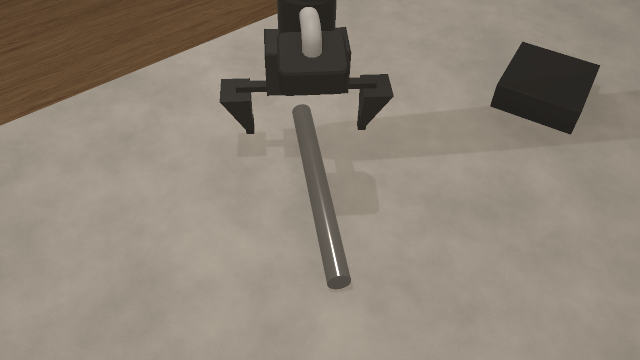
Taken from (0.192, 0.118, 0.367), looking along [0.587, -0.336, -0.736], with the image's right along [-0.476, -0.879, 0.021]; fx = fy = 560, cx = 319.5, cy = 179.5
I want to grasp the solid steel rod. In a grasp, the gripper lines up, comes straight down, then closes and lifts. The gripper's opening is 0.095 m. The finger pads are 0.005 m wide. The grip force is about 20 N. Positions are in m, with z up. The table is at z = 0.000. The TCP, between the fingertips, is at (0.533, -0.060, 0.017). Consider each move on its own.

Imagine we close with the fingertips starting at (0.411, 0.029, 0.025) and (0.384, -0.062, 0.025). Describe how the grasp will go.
The fingers miss it, and close on air.

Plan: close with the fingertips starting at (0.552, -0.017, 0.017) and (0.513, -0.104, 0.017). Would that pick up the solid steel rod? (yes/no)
no

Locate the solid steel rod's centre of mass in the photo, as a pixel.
(317, 185)

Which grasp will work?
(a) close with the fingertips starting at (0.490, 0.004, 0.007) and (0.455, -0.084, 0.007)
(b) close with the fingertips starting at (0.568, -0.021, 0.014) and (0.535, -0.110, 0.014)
(a)

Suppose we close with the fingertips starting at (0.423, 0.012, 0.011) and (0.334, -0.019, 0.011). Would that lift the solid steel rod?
No.

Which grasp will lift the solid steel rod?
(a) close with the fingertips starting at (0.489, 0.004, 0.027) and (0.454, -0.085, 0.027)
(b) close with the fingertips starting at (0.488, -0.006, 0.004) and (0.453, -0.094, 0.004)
(b)

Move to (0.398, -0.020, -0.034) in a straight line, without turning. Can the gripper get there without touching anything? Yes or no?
No
